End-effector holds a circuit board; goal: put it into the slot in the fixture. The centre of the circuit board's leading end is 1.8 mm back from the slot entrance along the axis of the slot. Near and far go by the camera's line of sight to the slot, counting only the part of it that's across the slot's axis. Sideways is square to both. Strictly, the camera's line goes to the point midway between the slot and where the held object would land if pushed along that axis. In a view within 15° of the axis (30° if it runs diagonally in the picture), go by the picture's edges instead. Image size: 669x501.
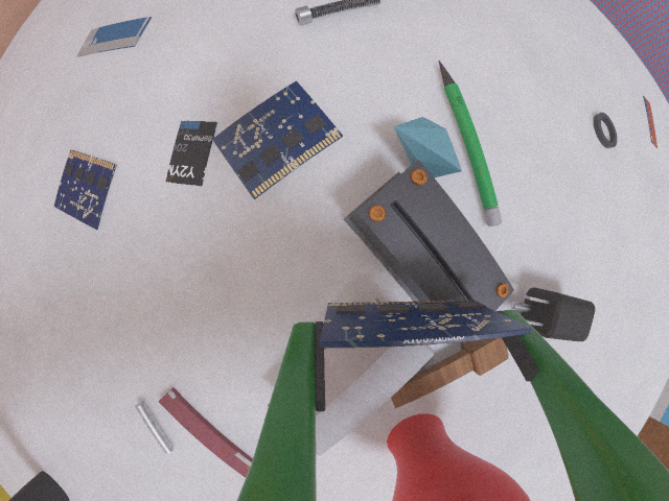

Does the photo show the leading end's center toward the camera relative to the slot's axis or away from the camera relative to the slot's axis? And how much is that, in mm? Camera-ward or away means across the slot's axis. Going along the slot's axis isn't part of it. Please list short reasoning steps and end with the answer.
Leading end at (401, 303), slot at (439, 259)
Gap along the axis ≈ 1.8 mm
Pushed straight in, it lands at (400, 302)
Its miss has a component of 19.2 px toward the camera
Scale that way ≈ 2.36 px/mm
Offset = 19.2 / 2.36 = 8.1 mm
=> 8.1 mm toward
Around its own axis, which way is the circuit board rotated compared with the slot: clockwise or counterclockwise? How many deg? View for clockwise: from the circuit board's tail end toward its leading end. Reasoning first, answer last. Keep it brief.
Across its leading end, its midline runs from (330, 304) to (466, 300)
Matched to the slot, that would run from (355, 249) to (441, 350)
So it's rolled about 49° counterclockwise
=> 49° counterclockwise
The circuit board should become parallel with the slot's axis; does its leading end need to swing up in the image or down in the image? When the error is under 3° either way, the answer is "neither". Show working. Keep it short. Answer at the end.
Leading end at (401, 303)
30 mm back along its center line: (423, 326)
If it were straight, that would be at (429, 325)
The difference has a component of 2.5 px down in the image
At about 3.53 px/mm, that's 2.5 / 3.53 = 0.7 mm
Its tail end leans asin(0.7 / 30) = 1° that way, so its leading end points up in the image
=> neither
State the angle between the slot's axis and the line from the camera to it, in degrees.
23
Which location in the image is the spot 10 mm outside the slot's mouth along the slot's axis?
(449, 260)
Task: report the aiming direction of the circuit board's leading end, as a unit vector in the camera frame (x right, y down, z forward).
[0.02, -0.03, 1.00]
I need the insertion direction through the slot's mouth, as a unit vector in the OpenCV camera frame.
[-0.04, -0.03, 1.00]
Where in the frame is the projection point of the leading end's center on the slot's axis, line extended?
(440, 259)
